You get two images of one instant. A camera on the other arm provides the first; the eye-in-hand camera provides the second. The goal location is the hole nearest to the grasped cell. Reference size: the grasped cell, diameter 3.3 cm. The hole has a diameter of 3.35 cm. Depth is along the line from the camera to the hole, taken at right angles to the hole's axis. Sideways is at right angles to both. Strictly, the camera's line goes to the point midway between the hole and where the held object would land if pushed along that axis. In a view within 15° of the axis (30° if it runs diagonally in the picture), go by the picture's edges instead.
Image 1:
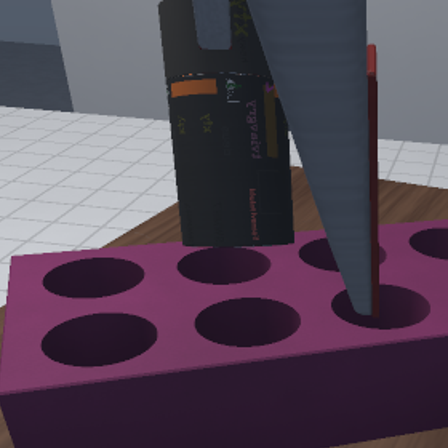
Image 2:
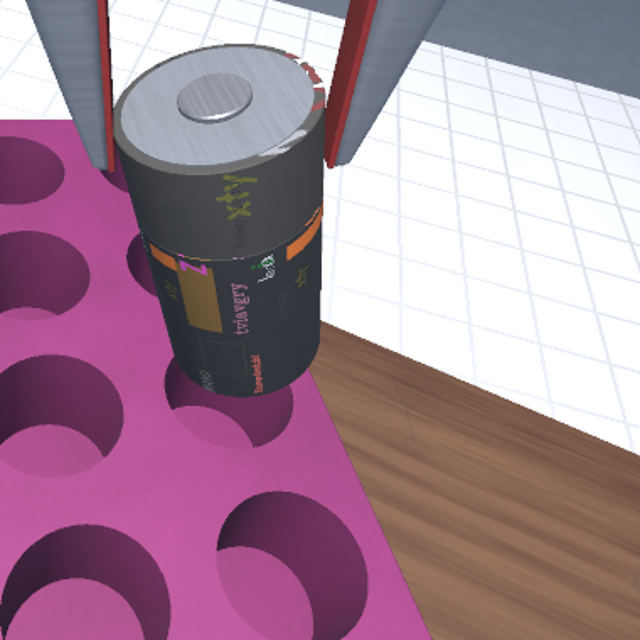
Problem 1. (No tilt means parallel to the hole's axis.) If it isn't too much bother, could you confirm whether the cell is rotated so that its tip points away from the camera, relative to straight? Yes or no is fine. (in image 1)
No
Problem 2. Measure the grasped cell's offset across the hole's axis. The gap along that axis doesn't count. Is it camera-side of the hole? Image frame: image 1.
No.
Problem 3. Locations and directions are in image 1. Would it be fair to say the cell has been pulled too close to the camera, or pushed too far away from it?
pushed
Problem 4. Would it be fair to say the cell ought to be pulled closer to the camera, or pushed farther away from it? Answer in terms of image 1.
pulled
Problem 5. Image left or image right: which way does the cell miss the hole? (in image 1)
Image left
